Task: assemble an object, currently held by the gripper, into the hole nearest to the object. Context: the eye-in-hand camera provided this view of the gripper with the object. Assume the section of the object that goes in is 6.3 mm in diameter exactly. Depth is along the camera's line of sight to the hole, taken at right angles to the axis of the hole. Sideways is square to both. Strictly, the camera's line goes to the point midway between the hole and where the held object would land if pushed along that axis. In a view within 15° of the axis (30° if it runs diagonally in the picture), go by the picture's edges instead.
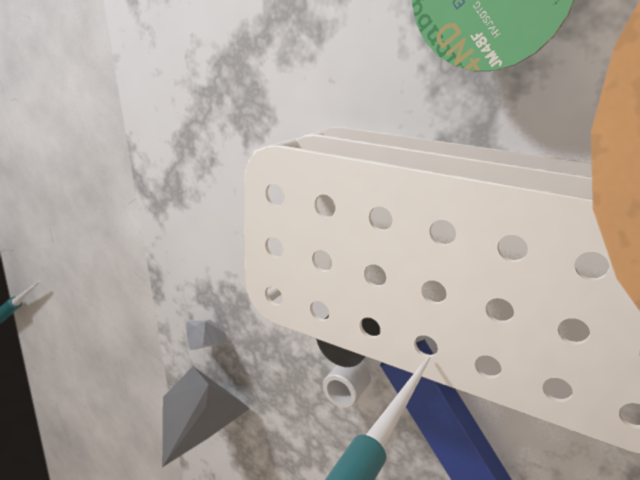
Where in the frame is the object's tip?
[428, 357]

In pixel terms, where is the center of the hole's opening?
[425, 346]

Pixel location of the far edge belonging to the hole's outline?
[420, 354]

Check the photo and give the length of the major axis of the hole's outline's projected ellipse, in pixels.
26 px

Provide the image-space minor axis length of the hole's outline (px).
20 px

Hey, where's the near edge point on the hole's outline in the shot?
[431, 337]

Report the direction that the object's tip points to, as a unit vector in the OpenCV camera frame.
[0.50, -0.31, 0.81]

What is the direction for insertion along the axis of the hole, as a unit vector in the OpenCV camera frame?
[0.49, -0.31, 0.81]

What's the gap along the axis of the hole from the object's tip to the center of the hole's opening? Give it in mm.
1.8 mm

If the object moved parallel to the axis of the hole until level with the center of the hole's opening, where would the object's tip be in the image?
[430, 355]

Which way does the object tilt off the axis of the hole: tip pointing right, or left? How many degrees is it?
Right, 0.1 deg

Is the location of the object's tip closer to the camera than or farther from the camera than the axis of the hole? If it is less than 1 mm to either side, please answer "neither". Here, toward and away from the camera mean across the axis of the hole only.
Farther
